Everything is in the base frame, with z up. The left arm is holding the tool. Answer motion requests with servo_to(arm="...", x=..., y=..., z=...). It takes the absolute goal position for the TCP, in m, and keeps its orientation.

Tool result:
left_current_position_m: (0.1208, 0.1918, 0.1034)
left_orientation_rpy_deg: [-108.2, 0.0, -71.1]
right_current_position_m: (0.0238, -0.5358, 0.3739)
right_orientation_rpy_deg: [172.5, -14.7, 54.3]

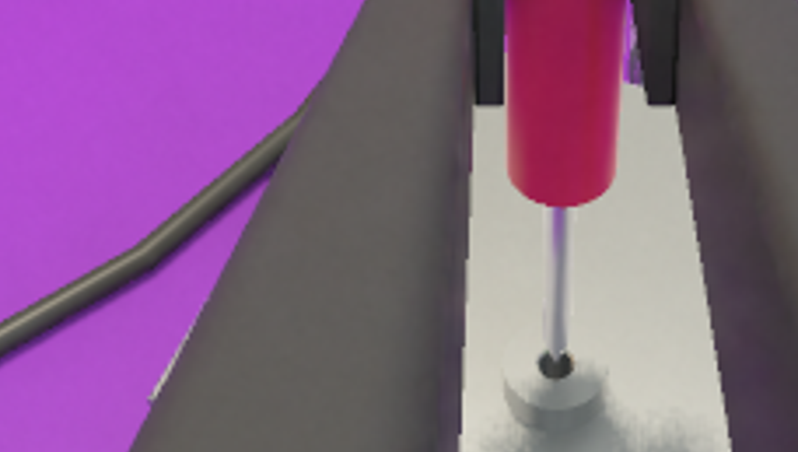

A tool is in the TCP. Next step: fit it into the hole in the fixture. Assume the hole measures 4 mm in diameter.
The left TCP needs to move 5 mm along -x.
servo_to(arm="left", x=0.1158, y=0.1918, z=0.1034)
